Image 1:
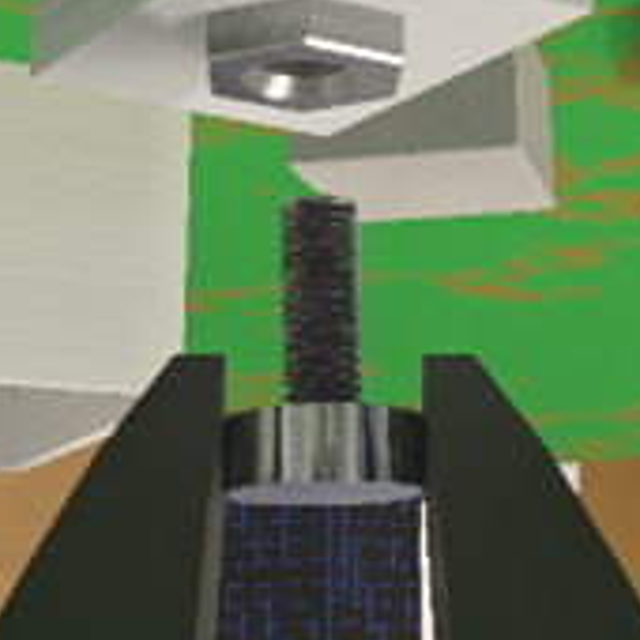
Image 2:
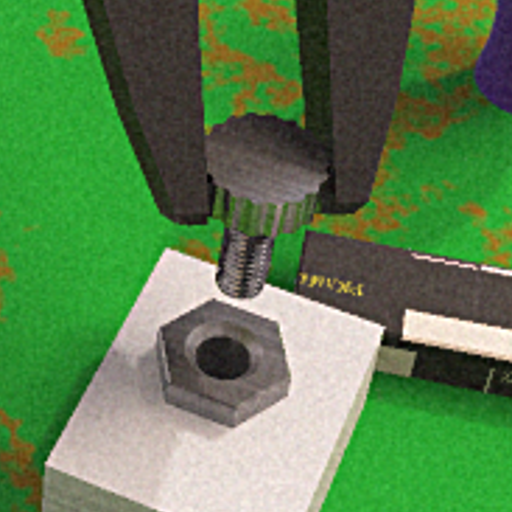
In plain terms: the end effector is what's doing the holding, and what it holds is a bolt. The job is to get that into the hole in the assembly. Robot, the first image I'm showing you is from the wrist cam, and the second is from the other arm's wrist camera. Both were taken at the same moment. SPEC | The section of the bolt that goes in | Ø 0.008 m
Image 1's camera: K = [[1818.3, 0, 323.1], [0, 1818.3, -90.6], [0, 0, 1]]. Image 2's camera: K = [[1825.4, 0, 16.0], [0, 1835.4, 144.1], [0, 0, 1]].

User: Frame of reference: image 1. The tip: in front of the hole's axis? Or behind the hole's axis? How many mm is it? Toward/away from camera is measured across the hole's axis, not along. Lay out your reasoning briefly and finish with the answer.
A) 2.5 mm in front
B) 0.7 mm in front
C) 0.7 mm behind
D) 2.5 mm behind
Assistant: Image 1: tip at [319, 204], hole at [304, 80]
Image 2: tip at [240, 282], hole at [224, 350]
Let g be the gap along the axis, d the offset away from image 1's camera, and s the offset to the right in image 1
s ≈ 1.5 mm
In image 1 it looks 12.2 mm out along the axis: 0.95 g + 0.32 d = 12.2
In image 2 it looks 10.9 mm out along the axis: 0.64 g - 0.73 d + 0.24 s = 10.9
Solving: g = 13.7 mm, d = -2.5 mm
Answer: A
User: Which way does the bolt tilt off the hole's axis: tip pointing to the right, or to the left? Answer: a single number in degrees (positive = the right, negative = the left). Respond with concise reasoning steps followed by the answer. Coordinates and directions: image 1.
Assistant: Tip at [319, 204]
20 mm back along its center line: [322, 411]
If it were straight, that would be at [318, 411]
The difference has a component of 4.0 px to the right
At about 10.61 px/mm, that's 4.0 / 10.61 = 0.4 mm
Its back end leans asin(0.4 / 20) = 1° that way, so its tip points to the left
Answer: -1
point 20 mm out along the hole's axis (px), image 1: [303, 273]
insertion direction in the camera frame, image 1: [0.00, -0.91, 0.41]
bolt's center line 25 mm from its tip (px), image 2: [262, 169]
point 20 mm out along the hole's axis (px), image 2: [238, 267]
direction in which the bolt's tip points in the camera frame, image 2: [-0.05, 0.71, 0.70]
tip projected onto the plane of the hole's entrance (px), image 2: [230, 338]
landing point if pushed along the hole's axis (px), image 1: [319, 72]
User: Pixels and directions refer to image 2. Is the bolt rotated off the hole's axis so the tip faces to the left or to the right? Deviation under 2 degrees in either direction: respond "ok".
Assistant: ok
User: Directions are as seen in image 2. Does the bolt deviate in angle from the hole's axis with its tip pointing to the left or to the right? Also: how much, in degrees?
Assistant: left, 1 degree
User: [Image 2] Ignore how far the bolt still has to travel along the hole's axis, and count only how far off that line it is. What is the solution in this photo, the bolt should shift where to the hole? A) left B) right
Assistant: A
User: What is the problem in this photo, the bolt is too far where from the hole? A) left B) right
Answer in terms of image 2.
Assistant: B
